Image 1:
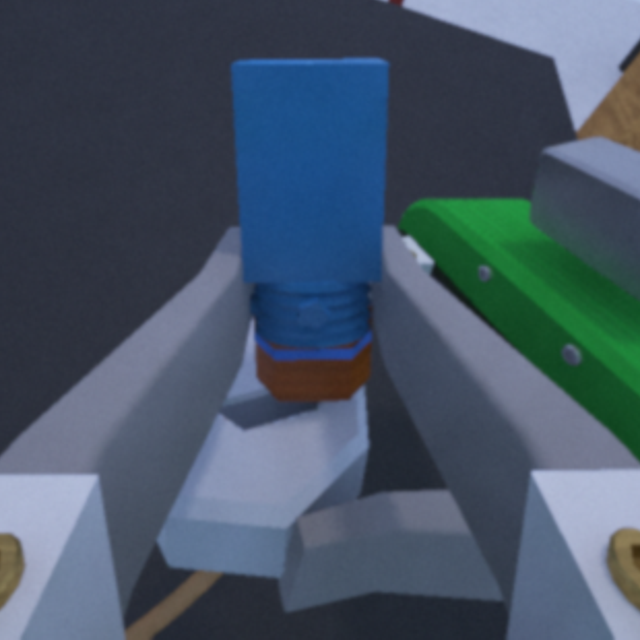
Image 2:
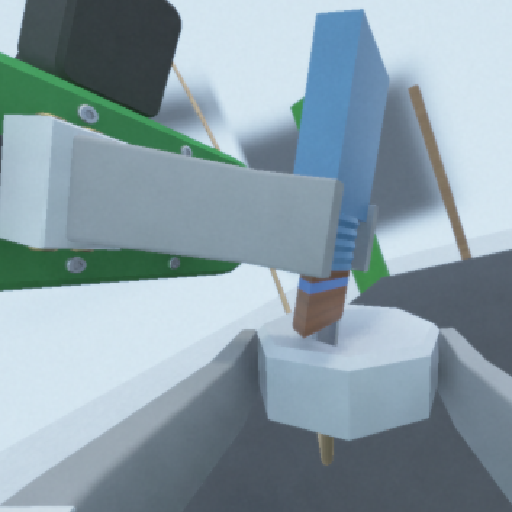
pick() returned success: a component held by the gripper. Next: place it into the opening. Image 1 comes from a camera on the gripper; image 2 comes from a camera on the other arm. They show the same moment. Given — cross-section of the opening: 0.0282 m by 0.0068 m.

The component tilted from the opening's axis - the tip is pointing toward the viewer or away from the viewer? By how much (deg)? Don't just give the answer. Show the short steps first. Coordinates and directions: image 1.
Tip at (313, 390)
50 mm back along its center line: (311, 181)
If it were straight, that would be at (331, 197)
The difference has a component of 18.4 px away from the viewer
At about 2.53 px/mm, that's 18.4 / 2.53 = 7.3 mm
Its rear end leans asin(7.3 / 50) = 8° that way, so its tip points toward the viewer
Final answer: toward, 8°

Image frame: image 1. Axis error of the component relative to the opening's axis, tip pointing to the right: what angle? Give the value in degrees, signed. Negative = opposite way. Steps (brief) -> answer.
Tip at (313, 390)
50 mm back along its center line: (311, 181)
If it were straight, that would be at (331, 197)
The difference has a component of 20.1 px to the left
At about 5.27 px/mm, that's 20.1 / 5.27 = 3.8 mm
Its rear end leans asin(3.8 / 50) = 4° that way, so its tip points to the right
Final answer: 4

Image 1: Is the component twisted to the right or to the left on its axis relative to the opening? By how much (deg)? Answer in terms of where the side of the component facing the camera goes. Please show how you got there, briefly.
Across its tip, its midline runs from (261, 391) to (365, 390)
Matched to the opening, that would run from (262, 405) to (360, 376)
So it's rolled about 20° to the left
Final answer: left, 20°

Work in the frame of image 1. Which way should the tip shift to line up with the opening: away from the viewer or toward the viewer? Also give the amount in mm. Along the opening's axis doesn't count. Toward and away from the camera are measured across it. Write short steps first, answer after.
Image 1: tip at (313, 390), opening at (277, 402)
Image 2: tip at (315, 324), opening at (324, 327)
Let g be the gap along the axis, d the offset away from image 1's camera, and s the offset to the right in image 1
s ≈ 7.9 mm
In image 1 it looks 2.5 mm out along the axis: 0.59 g + 0.8 d - 0.05 s = 2.5
In image 2 it looks 0.9 mm out along the axis: 0.95 g - 0.13 d - 0.27 s = 0.9
Solving: g = 3.3 mm, d = 1.1 mm
Final answer: toward, 1.1 mm

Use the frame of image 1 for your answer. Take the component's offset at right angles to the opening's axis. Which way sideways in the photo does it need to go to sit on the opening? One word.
left

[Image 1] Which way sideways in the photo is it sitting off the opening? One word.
right
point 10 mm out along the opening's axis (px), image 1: (279, 371)
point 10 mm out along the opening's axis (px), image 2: (324, 295)
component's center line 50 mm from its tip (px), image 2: (343, 142)
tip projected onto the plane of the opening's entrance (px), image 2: (315, 336)
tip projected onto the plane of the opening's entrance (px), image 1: (312, 400)

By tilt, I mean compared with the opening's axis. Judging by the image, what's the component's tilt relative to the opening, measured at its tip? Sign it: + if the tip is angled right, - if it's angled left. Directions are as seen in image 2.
-9°

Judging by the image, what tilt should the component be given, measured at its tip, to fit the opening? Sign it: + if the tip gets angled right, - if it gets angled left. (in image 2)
9°
